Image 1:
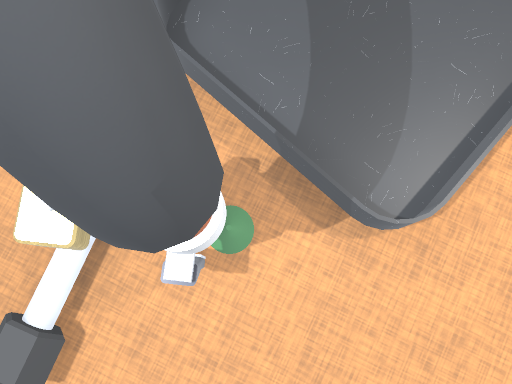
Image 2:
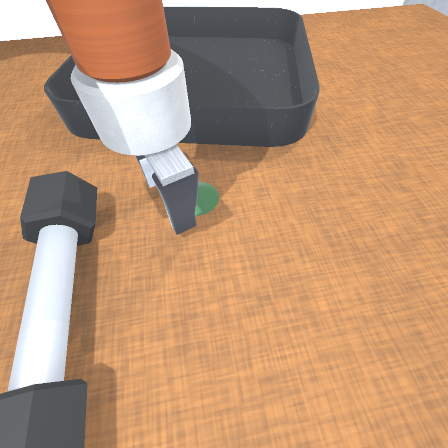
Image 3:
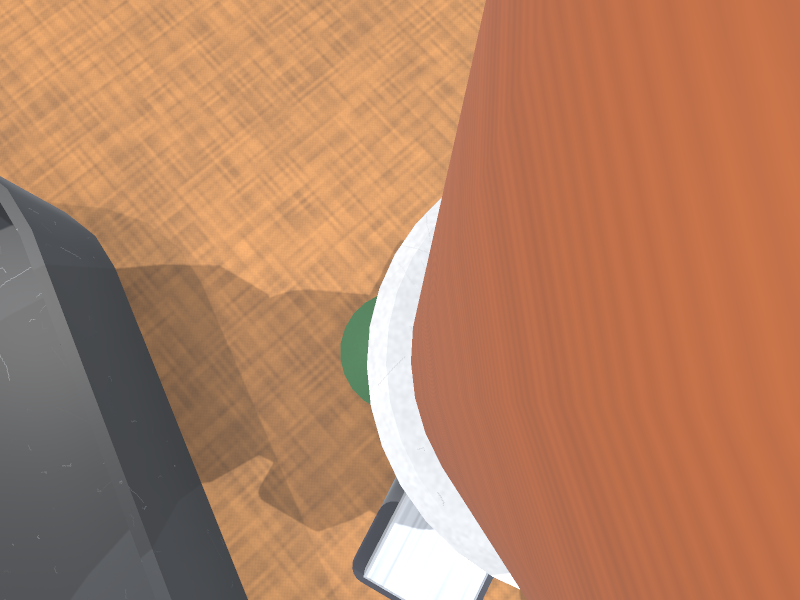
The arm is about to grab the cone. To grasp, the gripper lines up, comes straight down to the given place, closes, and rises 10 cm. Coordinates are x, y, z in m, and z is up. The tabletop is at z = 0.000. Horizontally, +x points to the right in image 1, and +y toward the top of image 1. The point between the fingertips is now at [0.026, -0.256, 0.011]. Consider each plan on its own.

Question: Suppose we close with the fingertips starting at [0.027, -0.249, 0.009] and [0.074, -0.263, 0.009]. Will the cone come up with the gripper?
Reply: No.

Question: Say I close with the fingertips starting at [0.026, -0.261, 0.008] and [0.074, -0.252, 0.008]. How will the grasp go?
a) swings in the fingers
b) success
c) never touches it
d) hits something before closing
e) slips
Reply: e
